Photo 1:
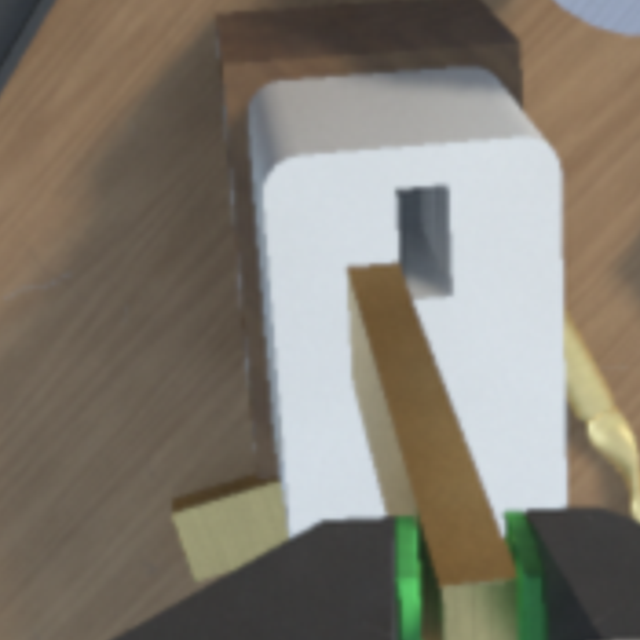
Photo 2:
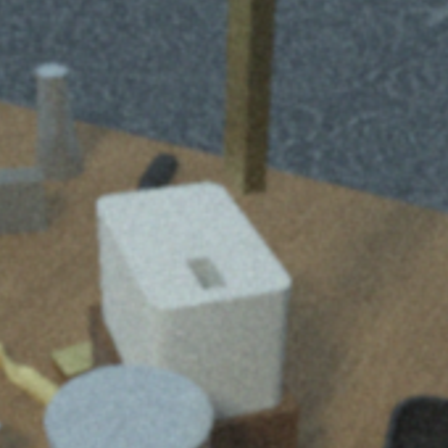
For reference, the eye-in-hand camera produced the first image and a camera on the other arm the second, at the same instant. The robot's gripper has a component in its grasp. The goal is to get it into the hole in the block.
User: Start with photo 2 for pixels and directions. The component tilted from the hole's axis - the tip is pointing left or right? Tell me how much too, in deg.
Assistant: 0.2° right
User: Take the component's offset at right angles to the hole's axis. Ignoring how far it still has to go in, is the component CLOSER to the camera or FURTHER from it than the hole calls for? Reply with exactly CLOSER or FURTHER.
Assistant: FURTHER
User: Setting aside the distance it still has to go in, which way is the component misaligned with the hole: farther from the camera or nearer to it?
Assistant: Farther
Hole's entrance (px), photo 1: (424, 243)
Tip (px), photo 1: (375, 322)
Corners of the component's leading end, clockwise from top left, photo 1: (345, 265), (398, 261), (403, 378), (352, 383)
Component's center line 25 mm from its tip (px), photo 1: (398, 397)
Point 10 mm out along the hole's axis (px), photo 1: (434, 264)
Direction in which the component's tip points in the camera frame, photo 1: [-0.18, -0.33, 0.93]
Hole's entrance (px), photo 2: (206, 273)
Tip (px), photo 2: (244, 181)
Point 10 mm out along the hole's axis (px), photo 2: (206, 246)
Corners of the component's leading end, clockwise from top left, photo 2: (223, 170), (245, 167), (265, 192), (242, 195)
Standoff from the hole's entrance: 31.4 mm
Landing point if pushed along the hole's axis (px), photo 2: (240, 267)
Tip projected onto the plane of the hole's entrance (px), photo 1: (351, 249)
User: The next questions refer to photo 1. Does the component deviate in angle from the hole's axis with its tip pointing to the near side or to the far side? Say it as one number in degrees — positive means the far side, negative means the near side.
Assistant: -0.6
